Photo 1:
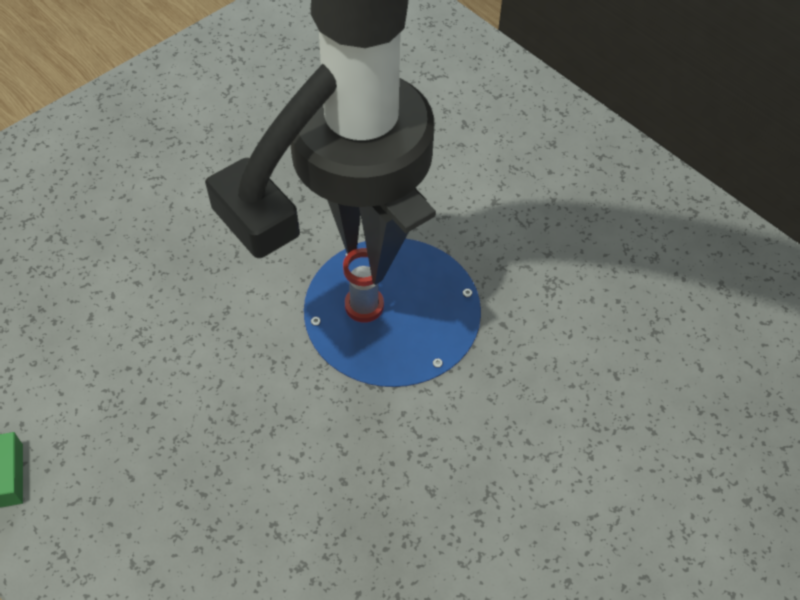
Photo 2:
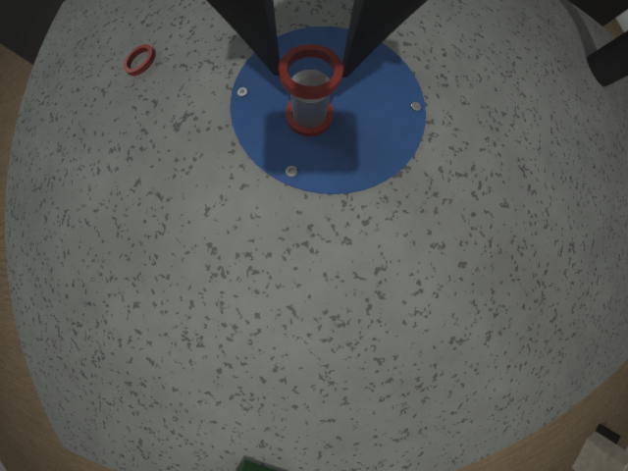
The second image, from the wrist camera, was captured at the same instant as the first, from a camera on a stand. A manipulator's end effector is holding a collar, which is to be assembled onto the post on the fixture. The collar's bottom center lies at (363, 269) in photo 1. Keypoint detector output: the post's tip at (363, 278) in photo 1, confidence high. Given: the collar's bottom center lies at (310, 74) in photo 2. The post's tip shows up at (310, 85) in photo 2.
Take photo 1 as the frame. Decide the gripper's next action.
It's lined up and straight, so guide it straight on.
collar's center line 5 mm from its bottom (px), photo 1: (363, 265)
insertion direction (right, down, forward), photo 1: [-0.02, 0.55, 0.83]
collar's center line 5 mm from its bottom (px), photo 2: (311, 68)
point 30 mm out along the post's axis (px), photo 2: (311, 45)
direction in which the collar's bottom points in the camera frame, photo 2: [-0.03, 0.01, 1.00]
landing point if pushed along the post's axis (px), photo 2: (310, 85)
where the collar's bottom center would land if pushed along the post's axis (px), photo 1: (363, 277)
